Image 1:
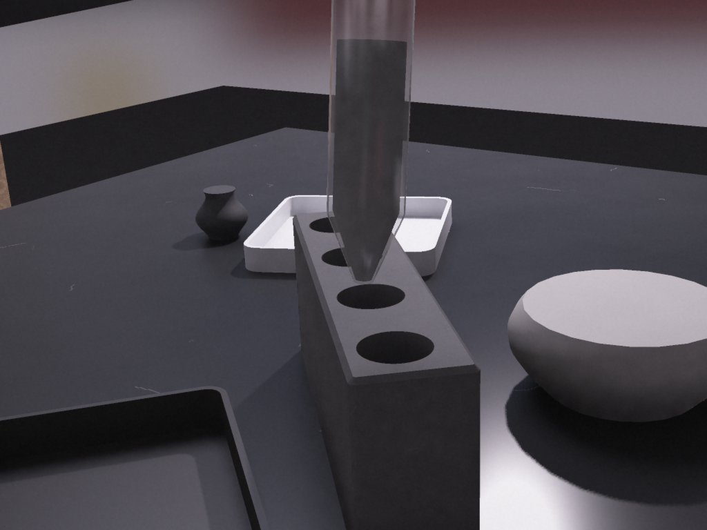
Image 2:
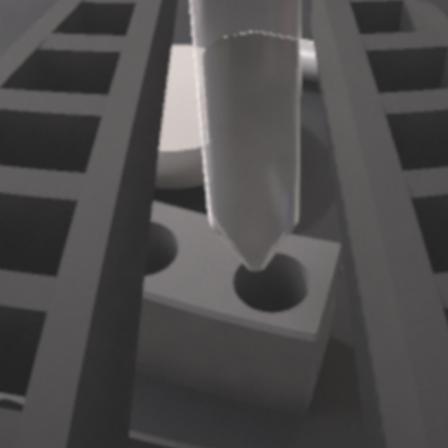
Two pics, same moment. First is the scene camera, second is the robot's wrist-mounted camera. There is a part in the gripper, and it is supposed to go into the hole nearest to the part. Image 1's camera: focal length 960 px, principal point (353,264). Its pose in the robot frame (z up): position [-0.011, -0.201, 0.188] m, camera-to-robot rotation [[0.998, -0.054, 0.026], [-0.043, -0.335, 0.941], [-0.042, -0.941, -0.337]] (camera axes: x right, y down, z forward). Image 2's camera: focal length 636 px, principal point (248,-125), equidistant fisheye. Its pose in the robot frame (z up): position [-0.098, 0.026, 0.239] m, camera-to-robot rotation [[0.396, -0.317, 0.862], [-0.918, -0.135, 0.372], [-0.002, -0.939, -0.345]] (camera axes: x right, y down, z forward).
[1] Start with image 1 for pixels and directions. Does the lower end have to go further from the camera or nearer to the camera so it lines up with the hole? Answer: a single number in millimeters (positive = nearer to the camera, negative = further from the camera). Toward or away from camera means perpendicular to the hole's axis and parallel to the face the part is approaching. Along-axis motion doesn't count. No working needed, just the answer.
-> 1.3

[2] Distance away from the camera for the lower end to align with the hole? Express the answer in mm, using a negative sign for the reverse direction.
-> -1.3

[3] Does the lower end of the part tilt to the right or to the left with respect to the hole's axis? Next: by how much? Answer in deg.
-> left, 4°

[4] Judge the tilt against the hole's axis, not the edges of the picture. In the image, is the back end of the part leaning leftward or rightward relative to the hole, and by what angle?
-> Rightward, 4°

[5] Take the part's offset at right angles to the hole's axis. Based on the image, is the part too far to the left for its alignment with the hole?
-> Yes

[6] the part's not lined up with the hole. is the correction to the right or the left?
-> to the right

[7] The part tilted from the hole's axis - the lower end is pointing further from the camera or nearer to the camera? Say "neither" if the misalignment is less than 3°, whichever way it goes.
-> nearer
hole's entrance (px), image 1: (395,346)
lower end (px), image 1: (363,281)
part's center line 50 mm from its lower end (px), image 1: (369,112)
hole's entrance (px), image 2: (271,281)
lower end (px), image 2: (256,263)
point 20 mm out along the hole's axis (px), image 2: (273,245)
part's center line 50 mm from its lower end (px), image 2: (250,126)
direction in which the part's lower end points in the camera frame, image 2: [0.03, 0.97, 0.25]
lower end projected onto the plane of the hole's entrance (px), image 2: (255,300)
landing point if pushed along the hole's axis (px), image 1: (366,346)
